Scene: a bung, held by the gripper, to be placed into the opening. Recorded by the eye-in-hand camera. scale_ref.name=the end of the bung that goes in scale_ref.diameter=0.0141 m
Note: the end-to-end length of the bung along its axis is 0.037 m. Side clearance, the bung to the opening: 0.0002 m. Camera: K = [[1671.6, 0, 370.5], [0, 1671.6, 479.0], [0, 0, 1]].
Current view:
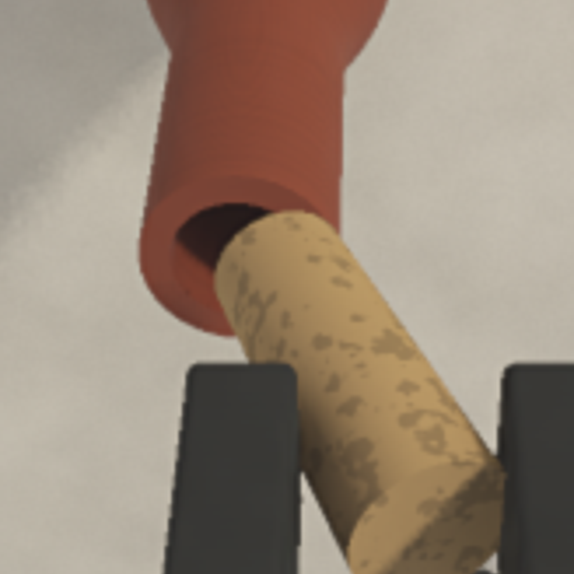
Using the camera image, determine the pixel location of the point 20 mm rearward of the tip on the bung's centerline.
[356, 399]

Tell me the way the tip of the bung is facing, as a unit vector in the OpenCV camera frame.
[-0.37, -0.65, 0.67]

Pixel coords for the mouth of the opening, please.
[239, 260]

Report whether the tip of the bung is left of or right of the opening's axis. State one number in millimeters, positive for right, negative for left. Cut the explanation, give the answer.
4.1

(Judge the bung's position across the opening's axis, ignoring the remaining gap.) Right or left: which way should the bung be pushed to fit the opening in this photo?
It should be pushed to the left.

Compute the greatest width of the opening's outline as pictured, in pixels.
139

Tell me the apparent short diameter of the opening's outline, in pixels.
111

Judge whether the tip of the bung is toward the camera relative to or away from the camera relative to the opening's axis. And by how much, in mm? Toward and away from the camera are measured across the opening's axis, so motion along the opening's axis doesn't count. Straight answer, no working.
8.7 mm toward

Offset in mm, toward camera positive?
8.7 mm

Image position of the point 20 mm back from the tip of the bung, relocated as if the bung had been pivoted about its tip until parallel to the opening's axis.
[271, 410]

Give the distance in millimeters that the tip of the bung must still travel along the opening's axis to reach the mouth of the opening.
12.4 mm

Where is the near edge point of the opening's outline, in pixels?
[243, 203]

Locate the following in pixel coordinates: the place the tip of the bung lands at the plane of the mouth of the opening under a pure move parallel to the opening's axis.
[284, 194]

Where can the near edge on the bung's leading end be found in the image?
[284, 212]

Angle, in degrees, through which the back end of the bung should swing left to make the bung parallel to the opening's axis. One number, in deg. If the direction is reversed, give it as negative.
21

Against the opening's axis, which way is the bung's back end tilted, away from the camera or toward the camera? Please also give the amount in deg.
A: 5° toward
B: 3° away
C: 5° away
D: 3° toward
D

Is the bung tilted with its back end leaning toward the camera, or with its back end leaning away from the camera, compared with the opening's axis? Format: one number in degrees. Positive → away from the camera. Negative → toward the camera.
-3

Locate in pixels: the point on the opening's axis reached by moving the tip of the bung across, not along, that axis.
[232, 336]

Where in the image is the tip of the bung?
[280, 269]

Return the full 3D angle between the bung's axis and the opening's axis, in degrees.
22
